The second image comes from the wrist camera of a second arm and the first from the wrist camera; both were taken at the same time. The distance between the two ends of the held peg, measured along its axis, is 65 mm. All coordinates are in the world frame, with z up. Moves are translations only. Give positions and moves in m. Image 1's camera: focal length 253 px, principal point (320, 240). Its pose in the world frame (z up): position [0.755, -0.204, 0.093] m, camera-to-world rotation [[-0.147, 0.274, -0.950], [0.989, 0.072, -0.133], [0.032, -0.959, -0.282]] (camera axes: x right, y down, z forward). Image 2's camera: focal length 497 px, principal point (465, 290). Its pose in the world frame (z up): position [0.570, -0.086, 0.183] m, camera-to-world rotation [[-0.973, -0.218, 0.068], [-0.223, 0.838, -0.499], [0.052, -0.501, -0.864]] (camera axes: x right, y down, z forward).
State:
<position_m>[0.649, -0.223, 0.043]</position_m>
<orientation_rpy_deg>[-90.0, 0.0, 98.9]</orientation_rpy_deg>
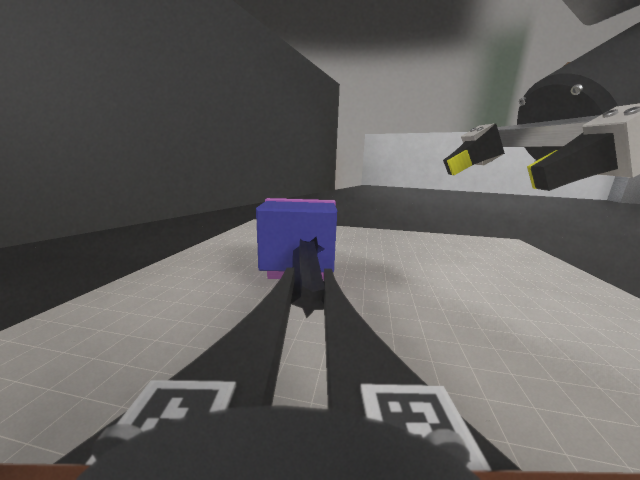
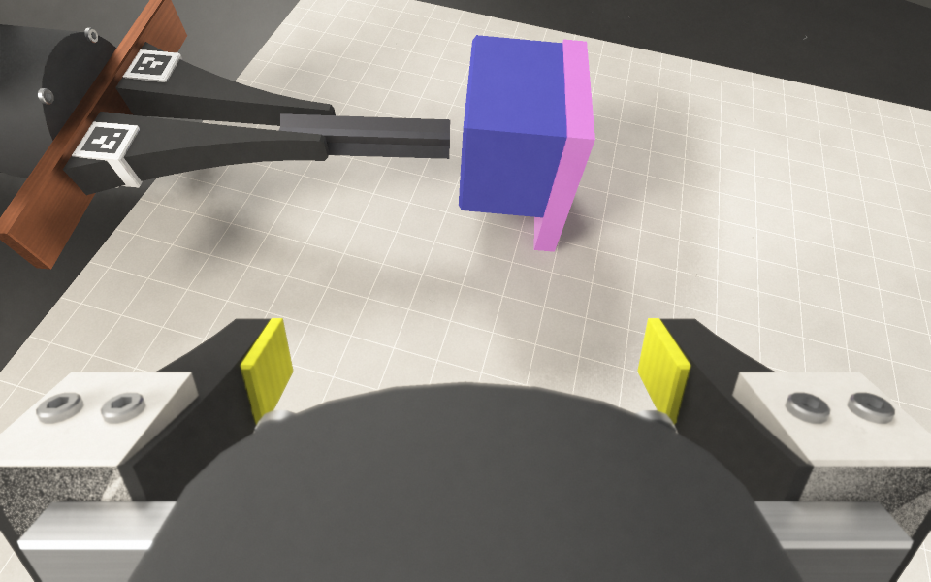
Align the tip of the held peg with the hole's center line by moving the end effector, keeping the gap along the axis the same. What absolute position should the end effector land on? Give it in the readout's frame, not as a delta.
[0.648, -0.219, 0.041]
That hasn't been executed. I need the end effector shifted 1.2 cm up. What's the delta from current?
[0.000, 0.000, 0.012]
